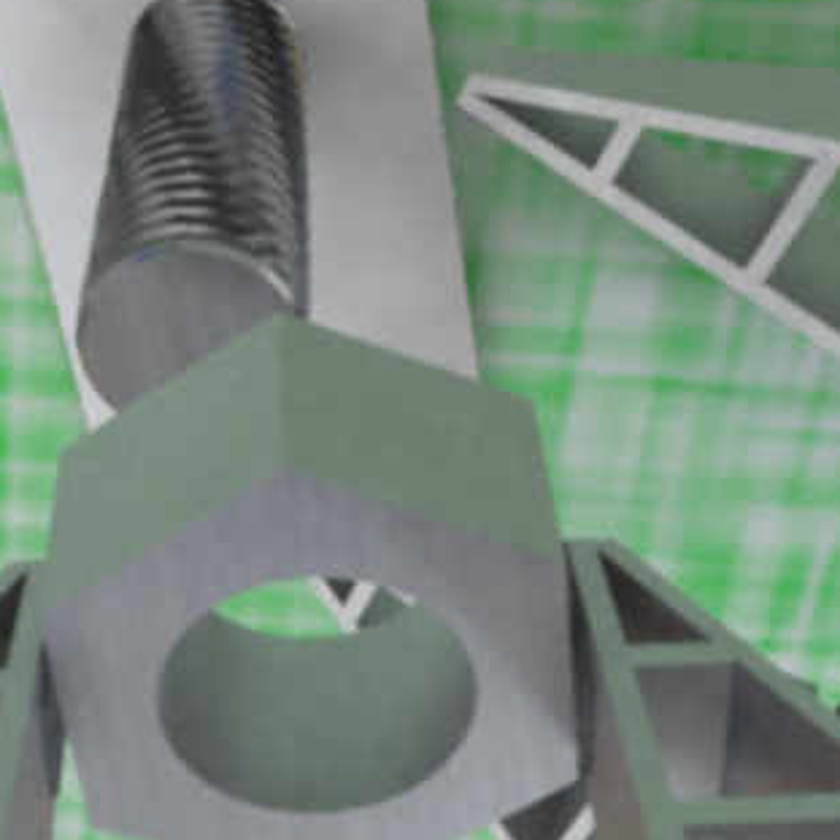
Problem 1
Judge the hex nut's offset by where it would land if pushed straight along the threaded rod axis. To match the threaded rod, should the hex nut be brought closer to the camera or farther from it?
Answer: Farther
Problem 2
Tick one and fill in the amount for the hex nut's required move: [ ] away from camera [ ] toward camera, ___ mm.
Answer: Away from camera, 4.2 mm
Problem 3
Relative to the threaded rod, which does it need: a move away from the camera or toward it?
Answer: away
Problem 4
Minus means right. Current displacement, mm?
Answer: -11.4 mm
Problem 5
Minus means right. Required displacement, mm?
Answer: 11.4 mm
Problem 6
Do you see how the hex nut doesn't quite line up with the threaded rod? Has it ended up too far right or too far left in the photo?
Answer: It's ended up too far right.
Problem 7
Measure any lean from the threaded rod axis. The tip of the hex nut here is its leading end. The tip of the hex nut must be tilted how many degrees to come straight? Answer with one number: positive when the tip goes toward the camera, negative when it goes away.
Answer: -3°
